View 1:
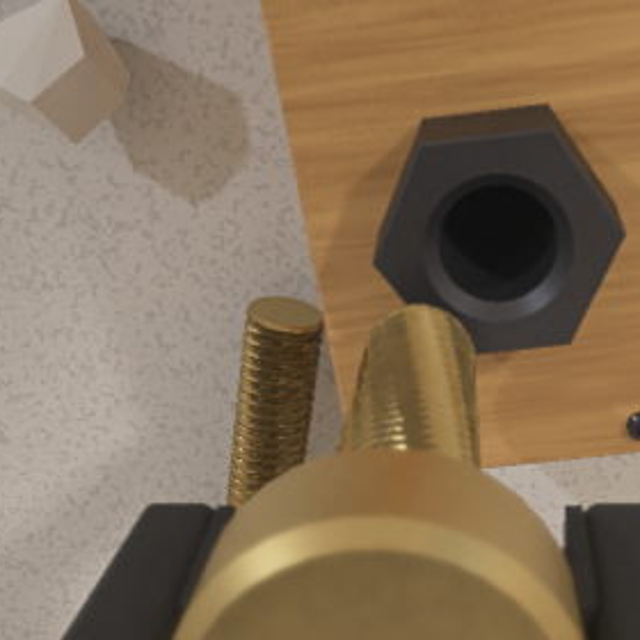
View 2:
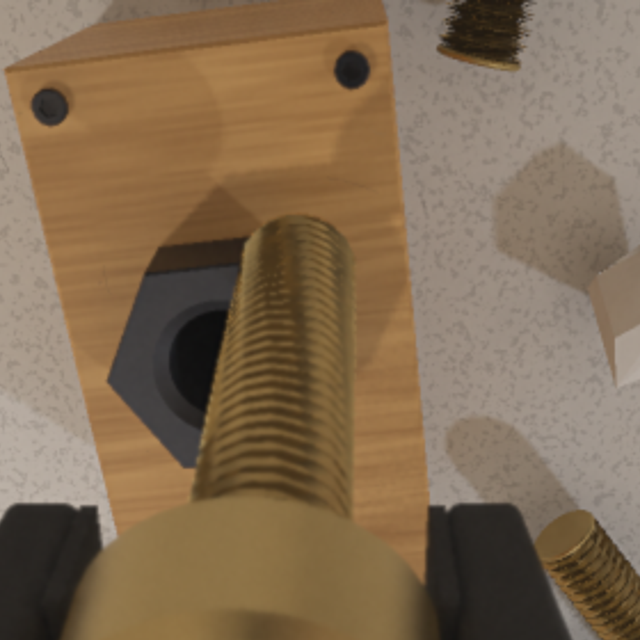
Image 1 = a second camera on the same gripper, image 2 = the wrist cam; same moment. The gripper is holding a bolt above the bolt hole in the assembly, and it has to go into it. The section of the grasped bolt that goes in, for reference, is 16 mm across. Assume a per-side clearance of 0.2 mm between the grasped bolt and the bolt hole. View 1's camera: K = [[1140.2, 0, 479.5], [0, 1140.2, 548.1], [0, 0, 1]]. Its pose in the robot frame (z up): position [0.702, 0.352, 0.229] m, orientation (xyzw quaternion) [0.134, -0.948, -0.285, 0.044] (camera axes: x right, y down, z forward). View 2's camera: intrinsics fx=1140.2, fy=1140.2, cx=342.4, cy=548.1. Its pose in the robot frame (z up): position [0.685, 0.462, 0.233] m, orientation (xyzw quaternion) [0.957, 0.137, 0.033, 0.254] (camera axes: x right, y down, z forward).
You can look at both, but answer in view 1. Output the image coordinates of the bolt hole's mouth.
[498, 250]
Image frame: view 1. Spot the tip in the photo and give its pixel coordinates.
[420, 358]
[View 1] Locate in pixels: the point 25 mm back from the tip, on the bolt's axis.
[413, 416]
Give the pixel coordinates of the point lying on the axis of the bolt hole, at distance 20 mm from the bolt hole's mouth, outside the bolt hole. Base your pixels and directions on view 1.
[501, 305]
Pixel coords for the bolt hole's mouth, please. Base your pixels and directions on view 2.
[224, 370]
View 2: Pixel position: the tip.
[298, 266]
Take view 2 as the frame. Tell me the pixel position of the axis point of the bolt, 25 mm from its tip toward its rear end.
[288, 354]
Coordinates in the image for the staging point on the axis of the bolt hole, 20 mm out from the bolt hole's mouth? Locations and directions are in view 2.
[208, 426]
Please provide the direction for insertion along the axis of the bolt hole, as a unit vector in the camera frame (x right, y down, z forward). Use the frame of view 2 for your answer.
[0.01, -0.50, 0.87]
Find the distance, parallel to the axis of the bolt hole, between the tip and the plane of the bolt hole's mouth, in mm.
1.1 mm
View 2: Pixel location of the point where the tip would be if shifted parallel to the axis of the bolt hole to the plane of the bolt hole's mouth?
[298, 264]
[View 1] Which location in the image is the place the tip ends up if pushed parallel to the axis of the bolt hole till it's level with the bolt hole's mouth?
[420, 354]
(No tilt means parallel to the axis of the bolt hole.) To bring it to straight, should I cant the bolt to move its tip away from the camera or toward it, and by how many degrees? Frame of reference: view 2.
Tip away from the camera, 7.7°
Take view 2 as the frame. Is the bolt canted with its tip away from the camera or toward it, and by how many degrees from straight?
Tip toward the camera, 7.7°
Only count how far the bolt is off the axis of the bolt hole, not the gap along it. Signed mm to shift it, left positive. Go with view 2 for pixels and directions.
7.0 mm
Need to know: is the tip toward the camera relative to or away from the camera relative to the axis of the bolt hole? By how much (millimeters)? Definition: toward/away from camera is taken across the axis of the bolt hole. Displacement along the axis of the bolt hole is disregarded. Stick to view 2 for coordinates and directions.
17.4 mm toward
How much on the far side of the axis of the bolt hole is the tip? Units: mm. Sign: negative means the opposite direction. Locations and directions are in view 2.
-17.4
